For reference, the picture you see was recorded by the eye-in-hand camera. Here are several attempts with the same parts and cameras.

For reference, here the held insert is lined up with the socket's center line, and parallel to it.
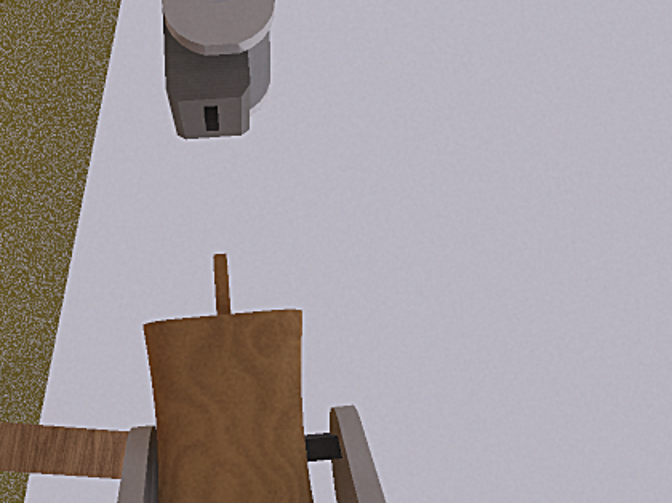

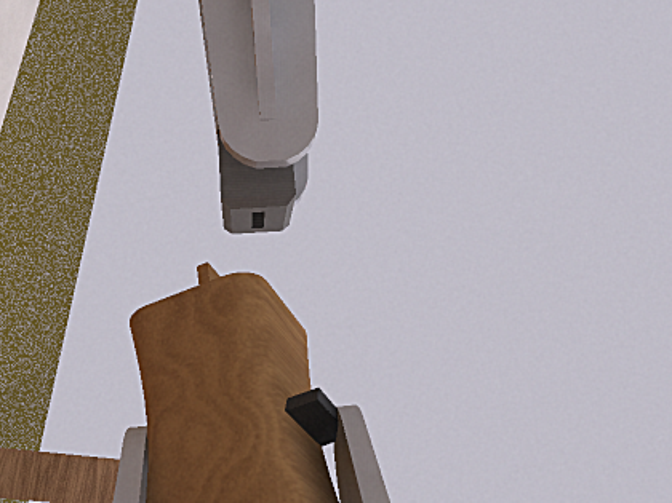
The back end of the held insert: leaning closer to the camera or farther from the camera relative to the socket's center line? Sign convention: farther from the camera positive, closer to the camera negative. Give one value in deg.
-22
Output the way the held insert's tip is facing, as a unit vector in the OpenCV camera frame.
[-0.17, -0.67, 0.72]

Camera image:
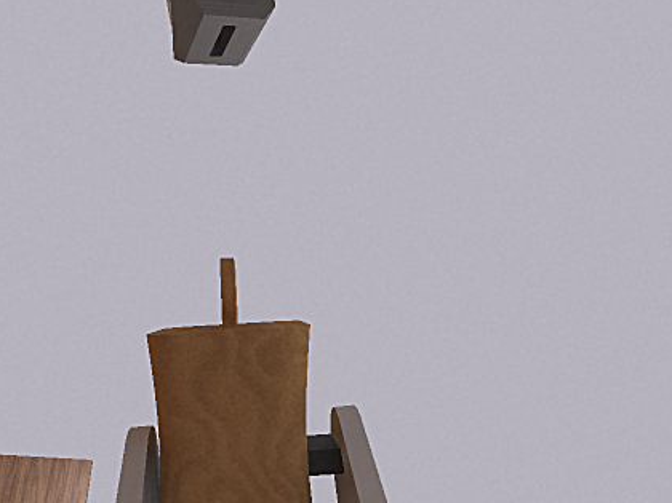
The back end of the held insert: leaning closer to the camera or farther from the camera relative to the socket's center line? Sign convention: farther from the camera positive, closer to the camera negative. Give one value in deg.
7
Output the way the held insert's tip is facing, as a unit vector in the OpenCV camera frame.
[-0.06, -0.96, 0.26]

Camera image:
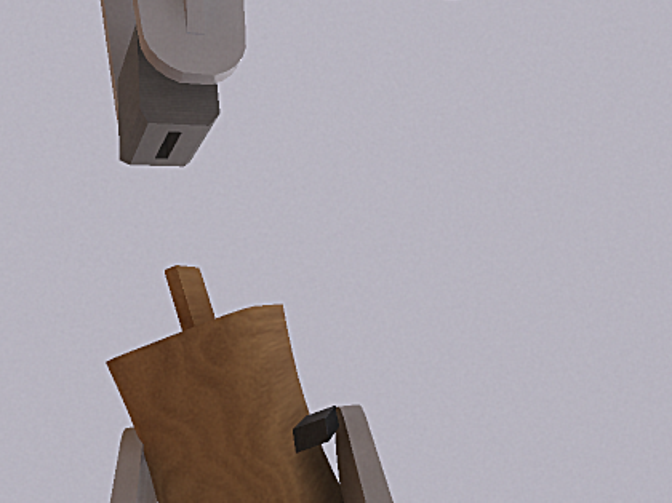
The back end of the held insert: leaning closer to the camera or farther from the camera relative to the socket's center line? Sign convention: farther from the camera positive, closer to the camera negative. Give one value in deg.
6
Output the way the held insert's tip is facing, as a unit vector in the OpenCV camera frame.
[-0.34, -0.89, 0.31]

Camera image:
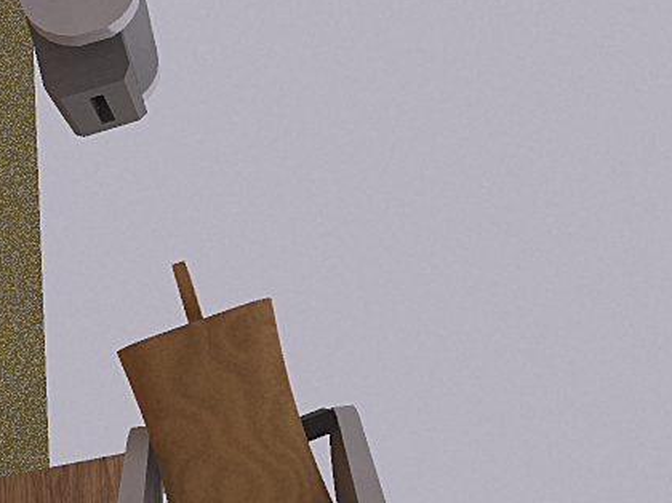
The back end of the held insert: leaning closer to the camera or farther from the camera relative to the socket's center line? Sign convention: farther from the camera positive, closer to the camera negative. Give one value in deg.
0
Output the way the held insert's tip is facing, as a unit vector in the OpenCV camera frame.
[-0.33, -0.88, 0.35]

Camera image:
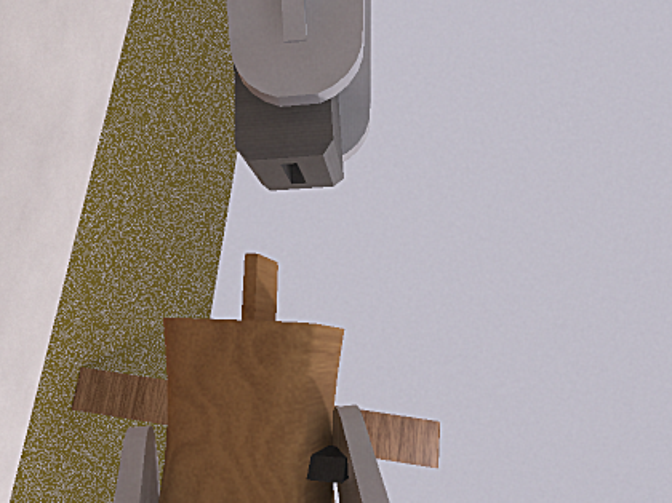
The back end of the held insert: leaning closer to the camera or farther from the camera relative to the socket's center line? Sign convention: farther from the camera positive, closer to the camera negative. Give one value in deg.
2
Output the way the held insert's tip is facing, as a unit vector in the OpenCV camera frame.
[0.04, -0.95, 0.32]

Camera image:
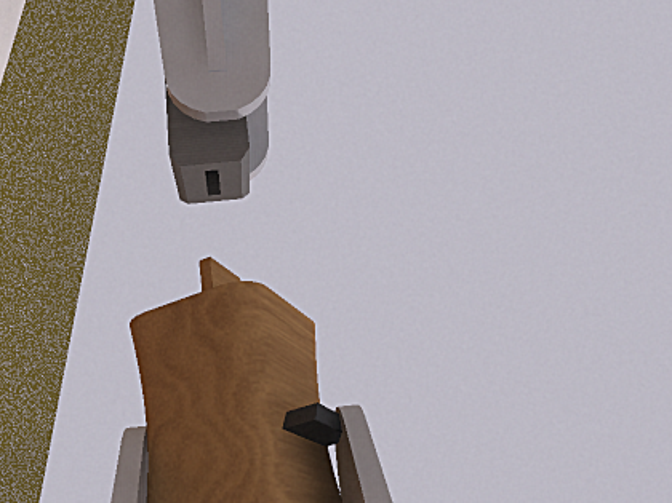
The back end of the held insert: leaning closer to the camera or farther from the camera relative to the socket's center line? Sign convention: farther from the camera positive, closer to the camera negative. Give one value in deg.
-10
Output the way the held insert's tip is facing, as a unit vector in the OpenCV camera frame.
[-0.15, -0.77, 0.62]

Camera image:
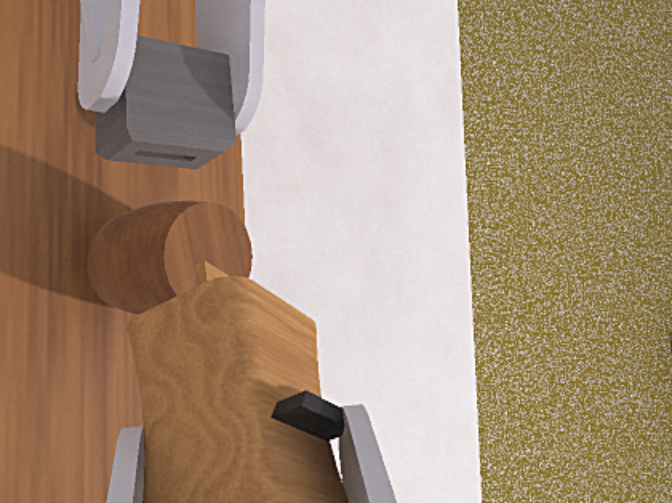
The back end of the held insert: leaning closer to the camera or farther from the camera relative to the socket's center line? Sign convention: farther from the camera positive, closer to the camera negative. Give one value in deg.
-22
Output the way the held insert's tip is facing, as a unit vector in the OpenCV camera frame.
[-0.16, -0.71, 0.68]
